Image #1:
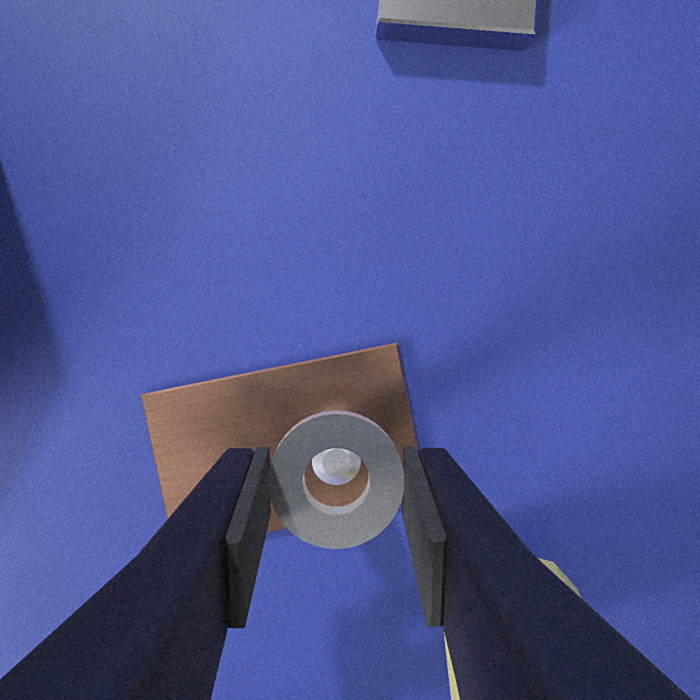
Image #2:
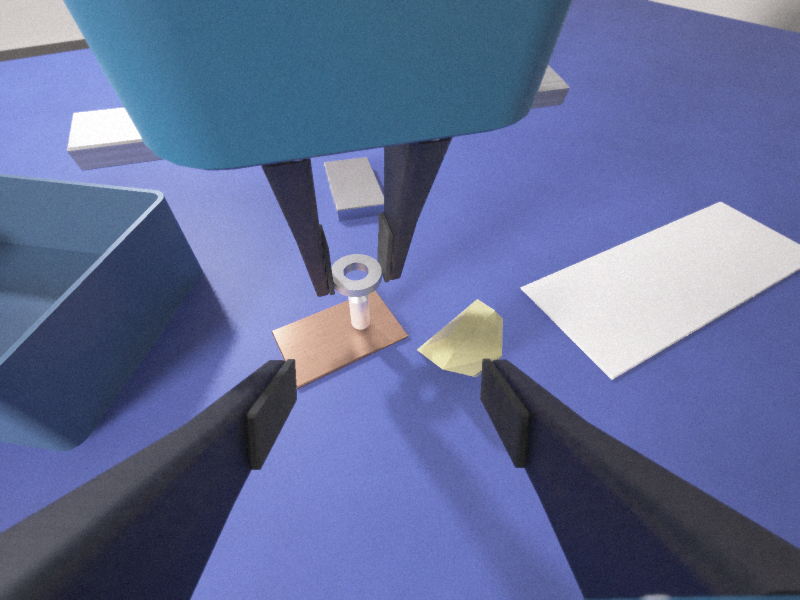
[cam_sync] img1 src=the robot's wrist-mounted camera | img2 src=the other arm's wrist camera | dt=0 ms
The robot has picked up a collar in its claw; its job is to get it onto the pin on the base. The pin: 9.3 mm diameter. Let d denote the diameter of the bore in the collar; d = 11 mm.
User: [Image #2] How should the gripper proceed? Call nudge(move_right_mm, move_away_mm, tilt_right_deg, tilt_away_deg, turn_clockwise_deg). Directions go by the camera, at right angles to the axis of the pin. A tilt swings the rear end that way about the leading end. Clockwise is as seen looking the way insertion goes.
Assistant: nudge(0.0, 0.0, 0, 0, 0)

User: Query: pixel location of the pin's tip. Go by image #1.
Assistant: (336, 463)

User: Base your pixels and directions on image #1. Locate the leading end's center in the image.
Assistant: (336, 475)

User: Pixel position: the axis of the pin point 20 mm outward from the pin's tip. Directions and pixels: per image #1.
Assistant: (336, 491)

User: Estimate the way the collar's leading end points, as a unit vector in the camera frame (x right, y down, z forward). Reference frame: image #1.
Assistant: [-0.03, -0.04, 1.00]

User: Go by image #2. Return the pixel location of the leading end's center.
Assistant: (356, 278)

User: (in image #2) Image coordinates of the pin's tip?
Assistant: (358, 293)

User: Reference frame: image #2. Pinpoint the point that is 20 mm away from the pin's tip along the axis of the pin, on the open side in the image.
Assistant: (355, 261)

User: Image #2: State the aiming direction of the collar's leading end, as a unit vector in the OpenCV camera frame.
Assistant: [-0.02, 0.66, 0.75]

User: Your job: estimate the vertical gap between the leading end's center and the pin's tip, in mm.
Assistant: 9.5 mm

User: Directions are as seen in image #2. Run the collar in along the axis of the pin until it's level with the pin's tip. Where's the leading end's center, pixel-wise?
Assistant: (358, 293)

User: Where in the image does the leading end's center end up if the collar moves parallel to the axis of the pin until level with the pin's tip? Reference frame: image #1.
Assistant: (336, 463)

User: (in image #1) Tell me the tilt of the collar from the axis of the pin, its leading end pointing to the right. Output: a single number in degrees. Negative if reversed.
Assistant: 0
